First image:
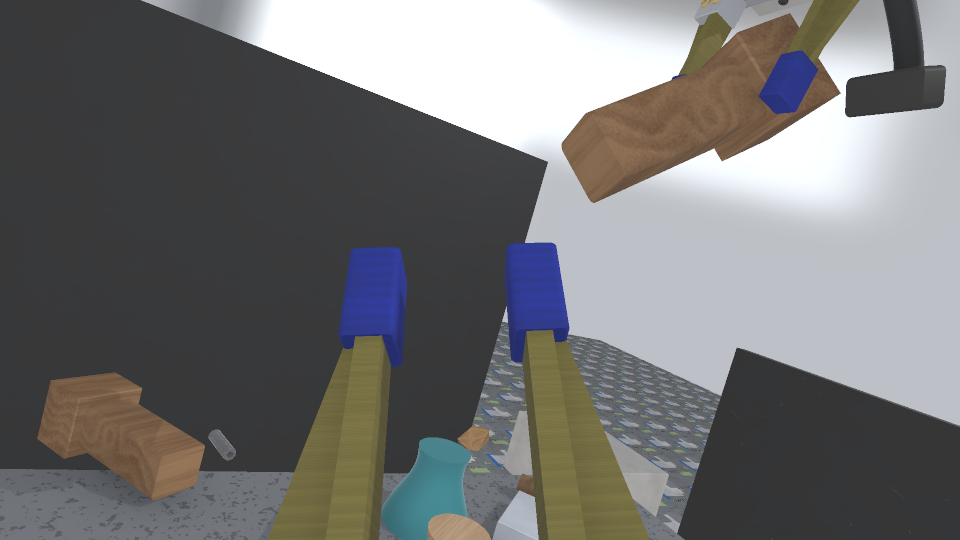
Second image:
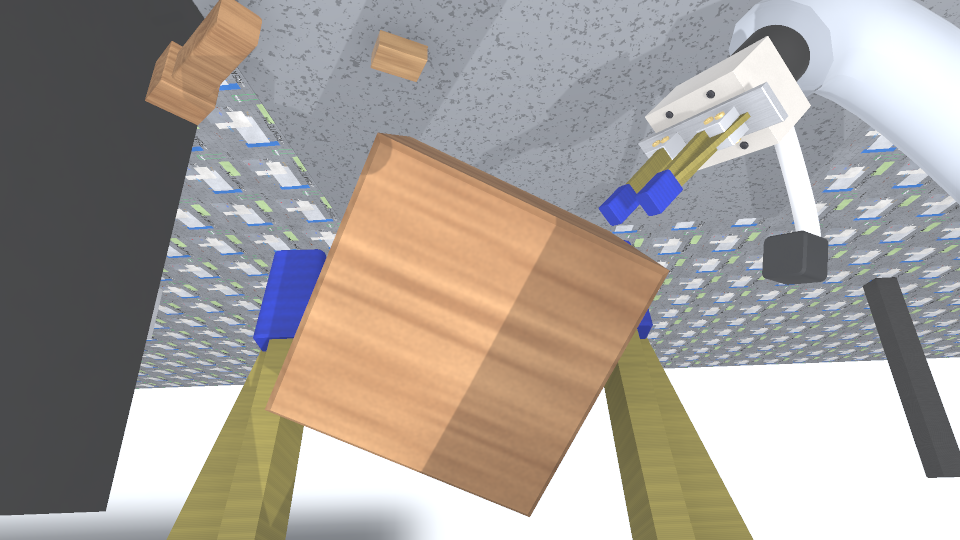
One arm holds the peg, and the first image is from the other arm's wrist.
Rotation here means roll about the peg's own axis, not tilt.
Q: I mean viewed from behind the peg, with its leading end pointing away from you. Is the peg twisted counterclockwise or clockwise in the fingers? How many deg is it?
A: Clockwise, 26°
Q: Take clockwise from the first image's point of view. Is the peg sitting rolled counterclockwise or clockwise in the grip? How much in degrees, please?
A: Counterclockwise, 26°
